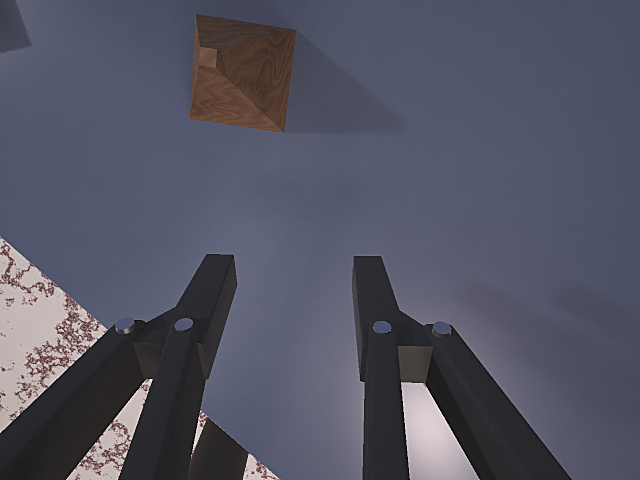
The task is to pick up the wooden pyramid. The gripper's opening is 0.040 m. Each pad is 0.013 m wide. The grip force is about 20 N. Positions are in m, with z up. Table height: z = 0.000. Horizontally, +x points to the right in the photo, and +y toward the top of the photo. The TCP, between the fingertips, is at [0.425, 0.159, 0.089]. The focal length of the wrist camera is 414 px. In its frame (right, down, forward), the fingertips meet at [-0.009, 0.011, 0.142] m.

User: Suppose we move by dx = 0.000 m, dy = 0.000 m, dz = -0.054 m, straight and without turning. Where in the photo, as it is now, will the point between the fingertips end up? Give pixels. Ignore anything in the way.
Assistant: [302, 231]

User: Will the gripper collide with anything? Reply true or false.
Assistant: false
